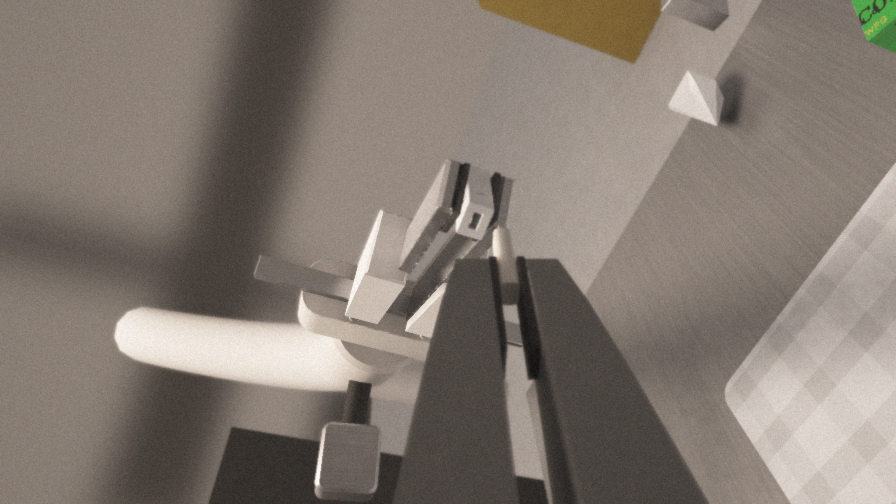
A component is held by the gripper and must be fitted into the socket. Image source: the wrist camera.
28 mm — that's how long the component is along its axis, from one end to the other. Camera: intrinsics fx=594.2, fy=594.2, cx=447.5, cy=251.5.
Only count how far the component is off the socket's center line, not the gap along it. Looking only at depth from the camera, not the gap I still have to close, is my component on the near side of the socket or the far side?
It's on the far side.
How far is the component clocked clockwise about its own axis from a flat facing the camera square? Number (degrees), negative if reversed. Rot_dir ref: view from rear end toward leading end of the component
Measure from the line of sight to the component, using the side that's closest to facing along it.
+9
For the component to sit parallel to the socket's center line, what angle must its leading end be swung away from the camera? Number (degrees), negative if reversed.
0
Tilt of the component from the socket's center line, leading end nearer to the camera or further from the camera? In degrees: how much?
0°
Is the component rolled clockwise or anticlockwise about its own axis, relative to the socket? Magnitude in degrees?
19° anticlockwise
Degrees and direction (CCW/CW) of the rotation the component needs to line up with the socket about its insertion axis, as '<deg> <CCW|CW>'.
19 CW
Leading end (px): (500, 228)
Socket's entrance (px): (475, 221)
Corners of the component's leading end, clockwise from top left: (498, 223), (503, 223), (502, 233), (498, 233)
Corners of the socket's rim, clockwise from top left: (474, 212), (482, 215), (475, 230), (468, 228)
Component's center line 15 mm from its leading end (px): (504, 260)
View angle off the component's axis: 32°
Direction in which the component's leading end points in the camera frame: [0.00, -0.56, 0.83]
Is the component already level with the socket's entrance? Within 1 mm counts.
Yes
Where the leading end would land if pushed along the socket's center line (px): (500, 228)
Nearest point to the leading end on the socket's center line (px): (475, 221)
